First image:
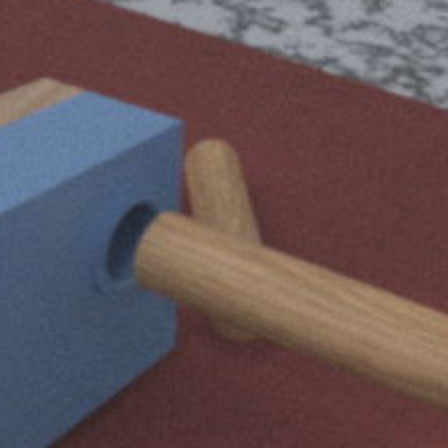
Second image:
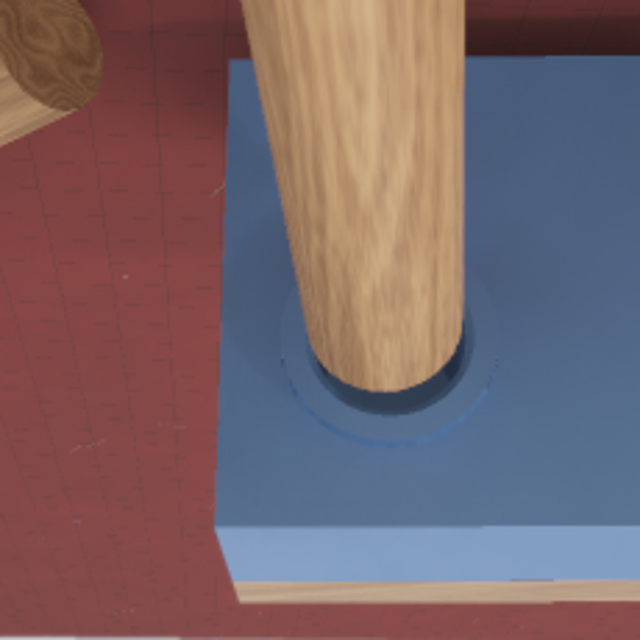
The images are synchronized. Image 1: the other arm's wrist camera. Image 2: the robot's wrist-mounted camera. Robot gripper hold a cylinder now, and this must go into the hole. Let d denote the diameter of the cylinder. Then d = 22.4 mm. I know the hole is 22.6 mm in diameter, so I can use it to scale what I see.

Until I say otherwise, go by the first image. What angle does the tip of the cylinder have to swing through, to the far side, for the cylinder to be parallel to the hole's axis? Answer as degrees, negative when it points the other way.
4
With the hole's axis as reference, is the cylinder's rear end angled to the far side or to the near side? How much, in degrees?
4° to the far side
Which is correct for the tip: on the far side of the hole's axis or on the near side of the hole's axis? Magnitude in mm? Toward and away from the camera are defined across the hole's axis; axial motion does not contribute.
1 mm to the far side
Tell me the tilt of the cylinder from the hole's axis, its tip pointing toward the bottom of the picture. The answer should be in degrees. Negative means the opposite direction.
-1
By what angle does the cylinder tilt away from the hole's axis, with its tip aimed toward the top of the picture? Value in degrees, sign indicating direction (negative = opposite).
1
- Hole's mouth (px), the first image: [135, 244]
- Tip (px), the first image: [157, 249]
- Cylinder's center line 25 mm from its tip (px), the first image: [236, 281]
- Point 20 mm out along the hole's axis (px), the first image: [195, 266]
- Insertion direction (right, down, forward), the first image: [-0.88, -0.27, 0.40]
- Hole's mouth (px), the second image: [389, 334]
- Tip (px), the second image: [384, 318]
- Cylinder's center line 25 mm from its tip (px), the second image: [376, 238]
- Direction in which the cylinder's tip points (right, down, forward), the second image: [0.07, 0.48, 0.87]
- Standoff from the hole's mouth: 7 mm
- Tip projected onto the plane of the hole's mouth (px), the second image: [383, 336]
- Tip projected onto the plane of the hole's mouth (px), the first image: [136, 242]
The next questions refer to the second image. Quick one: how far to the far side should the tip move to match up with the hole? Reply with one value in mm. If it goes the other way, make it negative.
0
